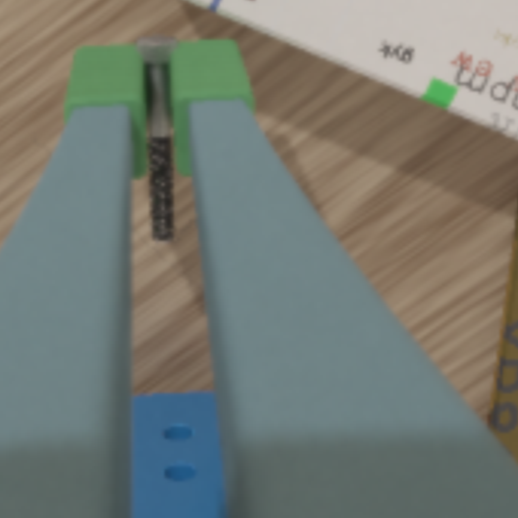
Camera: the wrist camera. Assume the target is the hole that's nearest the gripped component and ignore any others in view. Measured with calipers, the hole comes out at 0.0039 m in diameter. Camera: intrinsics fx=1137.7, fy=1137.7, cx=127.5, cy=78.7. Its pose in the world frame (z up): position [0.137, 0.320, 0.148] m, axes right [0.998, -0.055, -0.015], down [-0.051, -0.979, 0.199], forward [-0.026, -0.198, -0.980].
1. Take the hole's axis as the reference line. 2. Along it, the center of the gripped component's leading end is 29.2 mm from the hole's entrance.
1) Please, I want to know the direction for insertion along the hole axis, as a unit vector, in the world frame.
[0.00, -1.00, 0.00]
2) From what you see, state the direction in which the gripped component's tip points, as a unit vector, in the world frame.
[-0.02, -1.00, 0.00]
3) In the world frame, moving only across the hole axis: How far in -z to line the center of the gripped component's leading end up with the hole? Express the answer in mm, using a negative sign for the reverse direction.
-1.4
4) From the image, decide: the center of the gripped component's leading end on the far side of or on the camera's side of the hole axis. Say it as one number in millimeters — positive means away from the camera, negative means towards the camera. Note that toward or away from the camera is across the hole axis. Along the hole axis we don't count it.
1.4
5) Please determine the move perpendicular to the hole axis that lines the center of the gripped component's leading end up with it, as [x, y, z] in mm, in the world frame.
[0.6, 0.0, 1.4]
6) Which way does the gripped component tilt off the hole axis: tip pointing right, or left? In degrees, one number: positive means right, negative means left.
-1
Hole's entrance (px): (179, 471)
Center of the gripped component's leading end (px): (162, 238)
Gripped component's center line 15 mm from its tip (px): (158, 113)
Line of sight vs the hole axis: 59°
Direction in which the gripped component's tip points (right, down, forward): [0.04, 0.98, 0.20]
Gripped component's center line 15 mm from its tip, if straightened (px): (156, 113)
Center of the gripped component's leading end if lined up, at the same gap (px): (168, 242)
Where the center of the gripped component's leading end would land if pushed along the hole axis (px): (174, 465)
